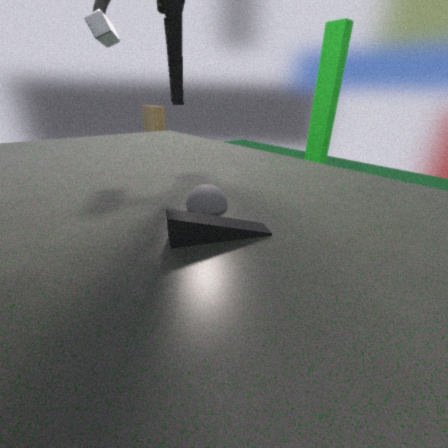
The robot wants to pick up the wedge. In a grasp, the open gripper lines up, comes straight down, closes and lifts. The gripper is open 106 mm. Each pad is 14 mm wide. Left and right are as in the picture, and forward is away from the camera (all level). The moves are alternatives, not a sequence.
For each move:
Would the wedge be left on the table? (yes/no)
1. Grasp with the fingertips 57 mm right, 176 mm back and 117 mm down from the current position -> no
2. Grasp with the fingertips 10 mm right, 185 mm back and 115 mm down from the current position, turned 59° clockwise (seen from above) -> yes
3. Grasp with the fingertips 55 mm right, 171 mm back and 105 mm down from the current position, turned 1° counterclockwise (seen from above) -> yes
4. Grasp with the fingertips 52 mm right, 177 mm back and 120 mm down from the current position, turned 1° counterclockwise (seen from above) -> no
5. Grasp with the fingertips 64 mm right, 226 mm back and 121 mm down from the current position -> yes
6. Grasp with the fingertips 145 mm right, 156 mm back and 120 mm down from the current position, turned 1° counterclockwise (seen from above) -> yes
